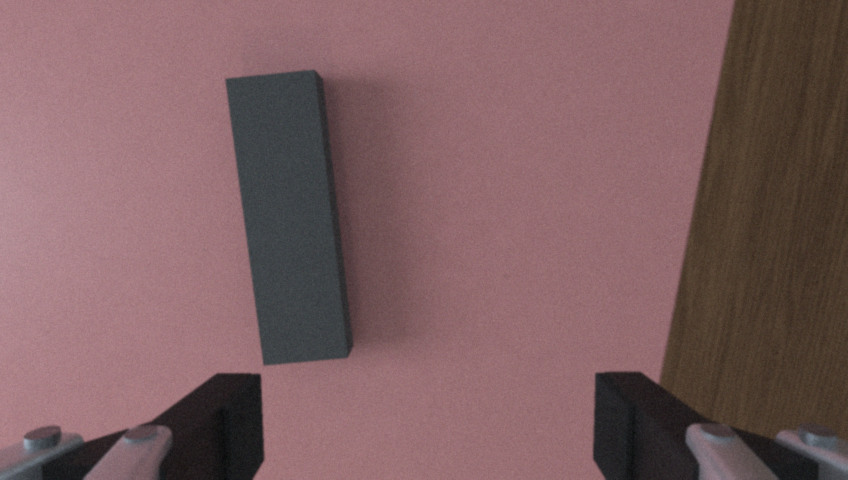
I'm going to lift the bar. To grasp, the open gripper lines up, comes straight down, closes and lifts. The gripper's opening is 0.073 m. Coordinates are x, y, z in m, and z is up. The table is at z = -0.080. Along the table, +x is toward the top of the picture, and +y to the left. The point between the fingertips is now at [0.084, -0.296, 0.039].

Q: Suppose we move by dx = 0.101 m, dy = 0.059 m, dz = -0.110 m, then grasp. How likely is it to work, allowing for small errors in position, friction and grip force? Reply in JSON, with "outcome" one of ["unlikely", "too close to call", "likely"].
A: {"outcome": "likely"}
